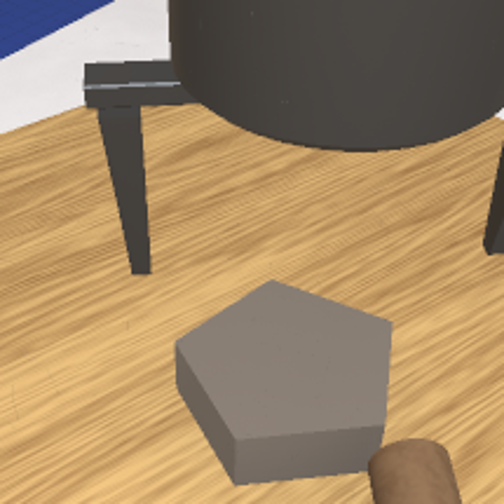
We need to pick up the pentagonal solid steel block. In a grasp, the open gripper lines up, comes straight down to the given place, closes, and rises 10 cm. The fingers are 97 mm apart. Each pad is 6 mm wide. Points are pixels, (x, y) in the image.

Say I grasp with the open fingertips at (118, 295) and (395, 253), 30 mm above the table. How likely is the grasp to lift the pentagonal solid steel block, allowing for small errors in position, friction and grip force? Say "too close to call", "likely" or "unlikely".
unlikely
